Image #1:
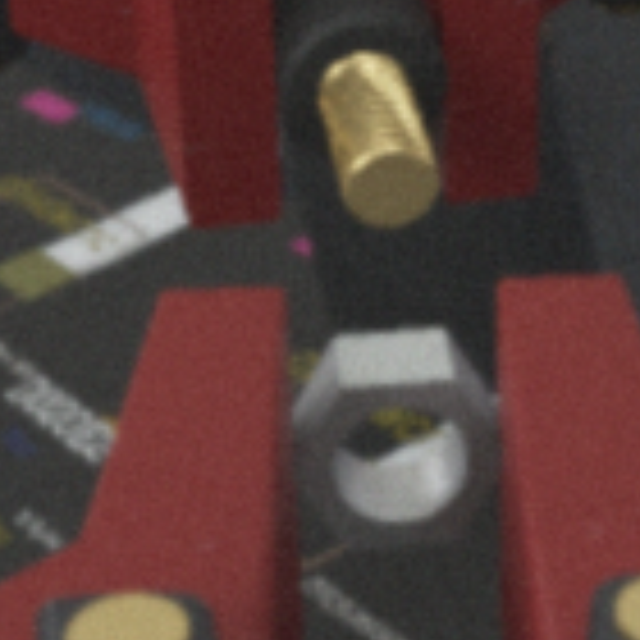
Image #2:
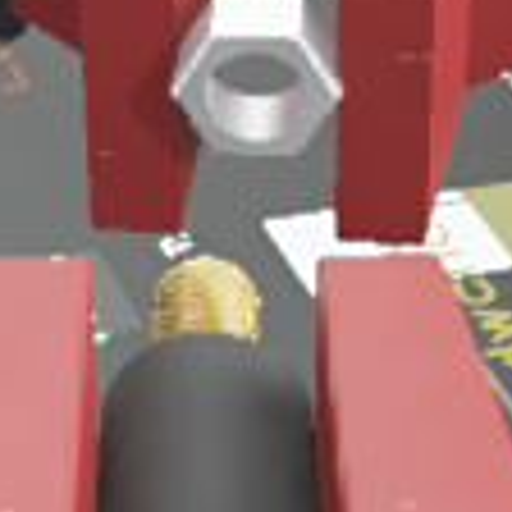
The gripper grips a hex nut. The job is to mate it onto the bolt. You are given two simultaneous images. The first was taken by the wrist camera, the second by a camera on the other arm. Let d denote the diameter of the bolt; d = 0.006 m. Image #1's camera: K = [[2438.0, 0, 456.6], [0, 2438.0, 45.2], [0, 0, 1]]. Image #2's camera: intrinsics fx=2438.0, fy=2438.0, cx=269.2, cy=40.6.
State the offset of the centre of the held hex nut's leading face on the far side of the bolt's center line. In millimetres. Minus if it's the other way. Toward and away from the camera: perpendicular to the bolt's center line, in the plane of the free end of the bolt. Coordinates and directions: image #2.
-1

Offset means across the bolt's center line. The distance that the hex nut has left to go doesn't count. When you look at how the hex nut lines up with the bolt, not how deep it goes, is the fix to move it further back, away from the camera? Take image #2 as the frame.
Yes

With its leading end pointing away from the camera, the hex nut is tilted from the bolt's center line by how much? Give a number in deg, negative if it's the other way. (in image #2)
+6.1

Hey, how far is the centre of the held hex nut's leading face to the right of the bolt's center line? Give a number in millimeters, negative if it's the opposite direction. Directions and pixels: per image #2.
+4

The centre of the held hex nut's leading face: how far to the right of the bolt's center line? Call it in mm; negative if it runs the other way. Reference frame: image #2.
+4

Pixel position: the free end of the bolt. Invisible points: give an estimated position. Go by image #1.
x=391, y=188

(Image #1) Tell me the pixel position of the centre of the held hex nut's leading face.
x=391, y=410

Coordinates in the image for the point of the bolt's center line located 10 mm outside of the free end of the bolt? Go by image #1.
x=418, y=284

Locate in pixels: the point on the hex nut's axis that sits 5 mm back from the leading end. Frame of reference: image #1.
x=400, y=464

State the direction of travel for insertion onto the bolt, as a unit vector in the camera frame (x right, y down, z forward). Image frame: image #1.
[-0.17, -0.49, 0.85]

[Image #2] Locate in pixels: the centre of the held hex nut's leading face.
x=256, y=96

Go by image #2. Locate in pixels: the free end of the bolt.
x=205, y=301

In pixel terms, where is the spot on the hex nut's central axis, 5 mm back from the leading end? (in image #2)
x=258, y=56

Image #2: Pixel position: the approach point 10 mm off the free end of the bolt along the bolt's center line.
x=203, y=215

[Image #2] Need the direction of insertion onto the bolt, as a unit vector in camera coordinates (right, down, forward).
[0.03, 0.42, -0.91]

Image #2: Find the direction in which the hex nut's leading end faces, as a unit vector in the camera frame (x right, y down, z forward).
[-0.03, 0.52, -0.85]

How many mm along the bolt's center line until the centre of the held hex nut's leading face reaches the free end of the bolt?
23 mm

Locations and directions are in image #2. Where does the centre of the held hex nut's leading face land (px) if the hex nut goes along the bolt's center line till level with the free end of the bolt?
x=266, y=277

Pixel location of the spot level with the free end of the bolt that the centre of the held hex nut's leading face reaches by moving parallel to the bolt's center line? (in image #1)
x=333, y=173
